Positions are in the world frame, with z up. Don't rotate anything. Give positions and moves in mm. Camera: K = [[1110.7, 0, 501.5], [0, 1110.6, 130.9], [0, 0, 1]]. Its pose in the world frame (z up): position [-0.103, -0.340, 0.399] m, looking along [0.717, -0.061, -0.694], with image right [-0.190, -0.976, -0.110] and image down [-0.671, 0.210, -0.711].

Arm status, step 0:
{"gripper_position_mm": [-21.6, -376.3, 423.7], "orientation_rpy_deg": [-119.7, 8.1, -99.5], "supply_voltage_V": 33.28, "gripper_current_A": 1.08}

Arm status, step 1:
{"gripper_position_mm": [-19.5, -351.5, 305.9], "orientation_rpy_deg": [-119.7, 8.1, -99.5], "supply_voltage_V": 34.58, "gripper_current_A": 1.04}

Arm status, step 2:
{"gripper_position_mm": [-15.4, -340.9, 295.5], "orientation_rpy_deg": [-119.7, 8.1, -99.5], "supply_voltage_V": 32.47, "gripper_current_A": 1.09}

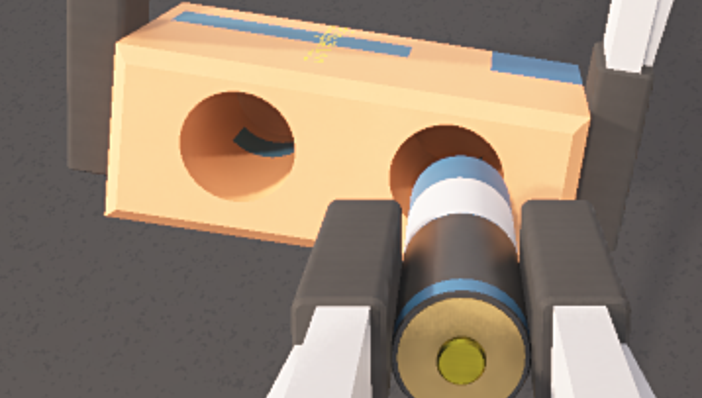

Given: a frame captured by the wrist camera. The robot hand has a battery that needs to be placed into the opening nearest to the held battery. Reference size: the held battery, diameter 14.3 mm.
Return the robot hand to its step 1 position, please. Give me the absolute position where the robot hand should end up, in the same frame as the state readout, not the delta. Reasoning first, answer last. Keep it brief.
Now at [-15.4, -340.9, 295.5]
Move by [-4.1, -10.6, 10.4]
x: -15.4 - 4.1 = -19.5
y: -340.9 - 10.6 = -351.5
z: 295.5 + 10.4 = 305.9
Final answer: [-19.5, -351.5, 305.9]
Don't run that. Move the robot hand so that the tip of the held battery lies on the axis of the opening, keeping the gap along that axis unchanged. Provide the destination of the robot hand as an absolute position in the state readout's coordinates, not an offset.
[-14.1, -339.1, 297.5]
